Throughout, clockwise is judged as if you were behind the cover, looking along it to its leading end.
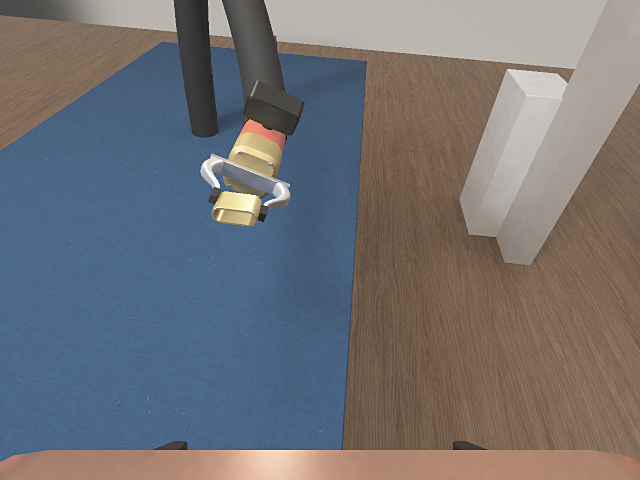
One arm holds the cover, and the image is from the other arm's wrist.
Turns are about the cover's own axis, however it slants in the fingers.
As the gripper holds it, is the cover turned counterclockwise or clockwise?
clockwise

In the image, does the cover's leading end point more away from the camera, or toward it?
toward

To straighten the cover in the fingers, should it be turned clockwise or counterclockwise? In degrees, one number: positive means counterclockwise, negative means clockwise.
16
